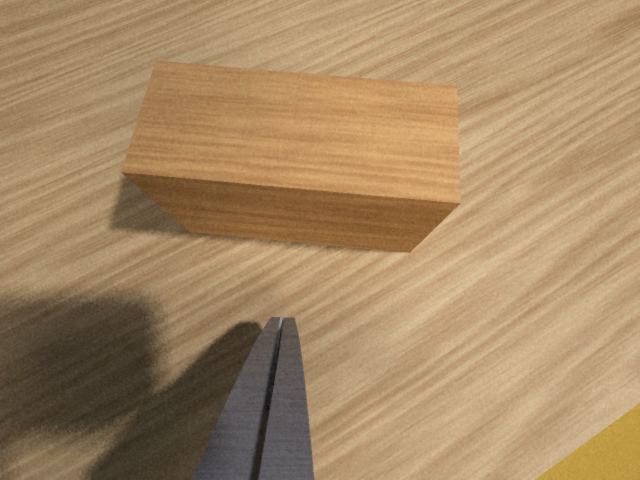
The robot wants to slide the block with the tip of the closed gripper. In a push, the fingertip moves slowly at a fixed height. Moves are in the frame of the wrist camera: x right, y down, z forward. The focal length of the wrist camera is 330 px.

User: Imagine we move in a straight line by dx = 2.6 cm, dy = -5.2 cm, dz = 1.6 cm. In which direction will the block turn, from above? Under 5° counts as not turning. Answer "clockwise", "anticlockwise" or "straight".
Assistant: anticlockwise
